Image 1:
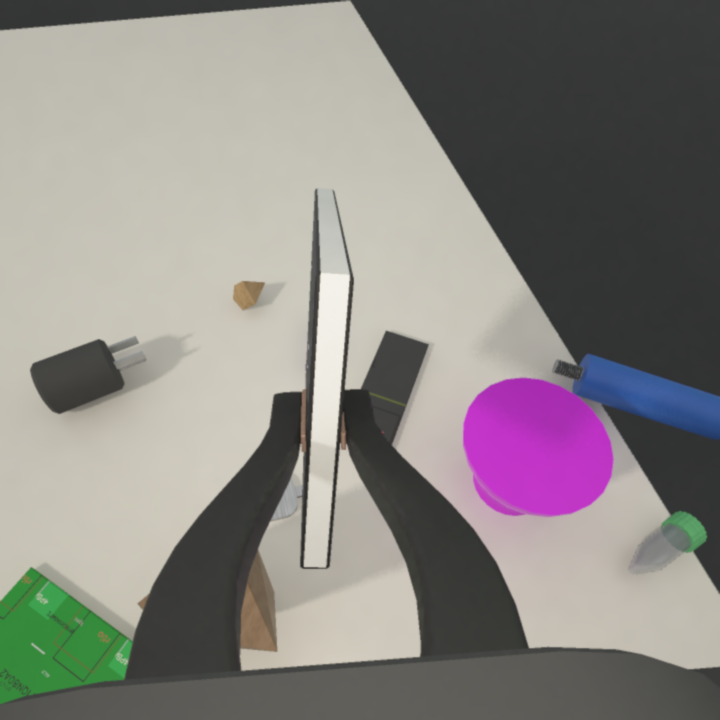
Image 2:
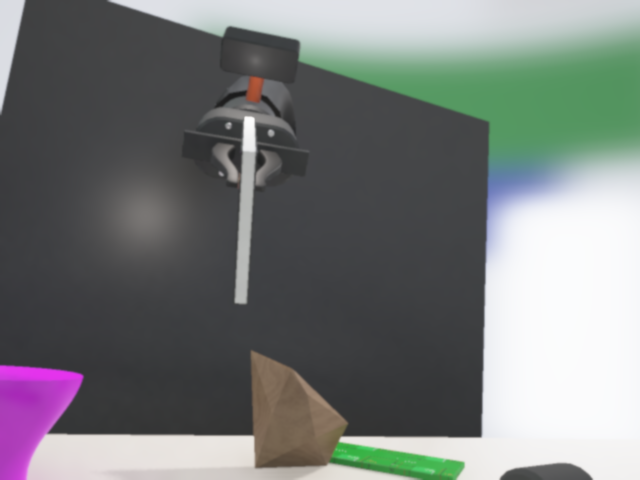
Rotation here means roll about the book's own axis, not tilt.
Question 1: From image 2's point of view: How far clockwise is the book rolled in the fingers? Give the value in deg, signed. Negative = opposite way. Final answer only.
-5

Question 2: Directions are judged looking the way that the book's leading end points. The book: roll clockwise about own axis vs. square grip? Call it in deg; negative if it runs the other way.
+5

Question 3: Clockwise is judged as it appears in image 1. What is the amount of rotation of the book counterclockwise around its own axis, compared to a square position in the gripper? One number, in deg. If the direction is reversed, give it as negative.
-5
